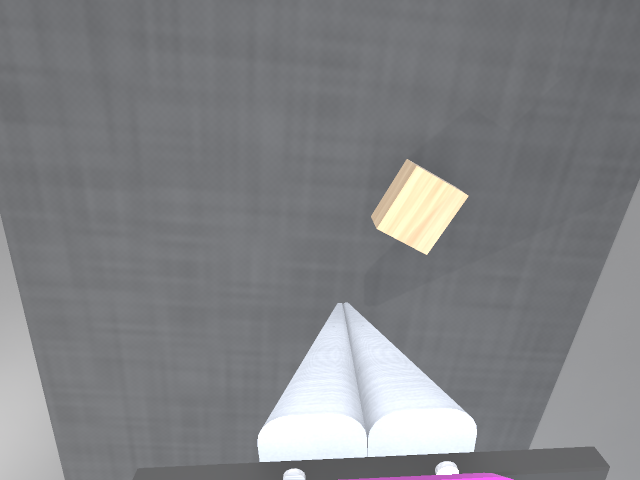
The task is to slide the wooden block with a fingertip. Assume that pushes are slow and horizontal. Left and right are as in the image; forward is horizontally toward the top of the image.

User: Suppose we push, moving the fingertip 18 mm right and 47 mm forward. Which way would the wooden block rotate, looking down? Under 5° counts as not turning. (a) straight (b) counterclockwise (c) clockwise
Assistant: c

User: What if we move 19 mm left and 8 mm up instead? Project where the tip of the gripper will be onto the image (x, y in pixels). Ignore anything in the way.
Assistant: [297, 331]
